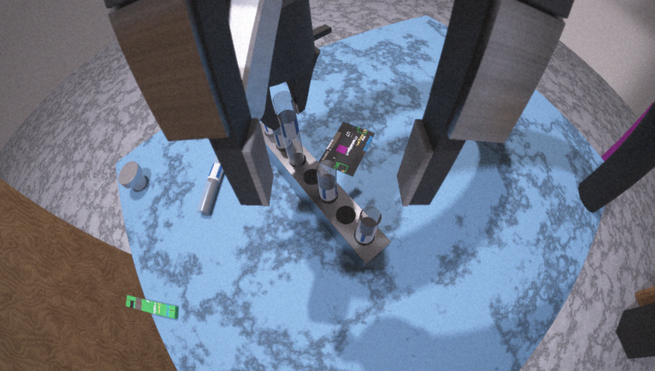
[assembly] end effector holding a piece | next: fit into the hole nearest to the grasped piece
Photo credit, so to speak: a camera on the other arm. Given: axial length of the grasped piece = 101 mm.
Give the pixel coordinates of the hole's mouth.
(297, 159)
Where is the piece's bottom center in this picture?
(296, 159)
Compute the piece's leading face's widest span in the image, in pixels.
14 px
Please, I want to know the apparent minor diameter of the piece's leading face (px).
11 px
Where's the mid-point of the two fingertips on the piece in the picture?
(287, 118)
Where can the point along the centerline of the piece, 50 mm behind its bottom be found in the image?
(290, 133)
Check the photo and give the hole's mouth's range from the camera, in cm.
31.4 cm
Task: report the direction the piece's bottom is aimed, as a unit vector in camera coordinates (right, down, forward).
[0.03, 0.47, 0.88]
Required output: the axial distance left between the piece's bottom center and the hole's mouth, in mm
0.2 mm
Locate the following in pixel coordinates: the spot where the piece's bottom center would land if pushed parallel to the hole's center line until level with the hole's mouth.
(296, 159)
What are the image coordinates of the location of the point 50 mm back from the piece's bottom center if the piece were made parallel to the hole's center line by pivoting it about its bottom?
(290, 133)
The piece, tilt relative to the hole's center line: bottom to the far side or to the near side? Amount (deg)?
0 deg
